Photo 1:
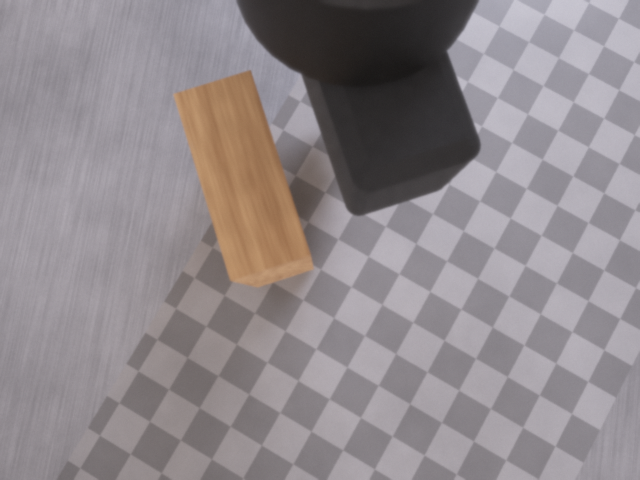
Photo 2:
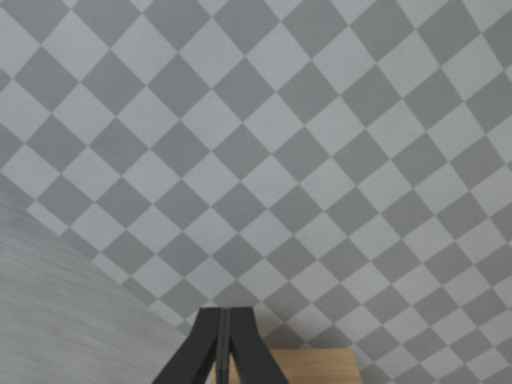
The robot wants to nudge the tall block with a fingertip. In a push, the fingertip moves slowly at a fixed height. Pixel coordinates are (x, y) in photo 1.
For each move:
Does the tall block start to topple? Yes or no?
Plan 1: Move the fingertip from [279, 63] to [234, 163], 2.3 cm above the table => No
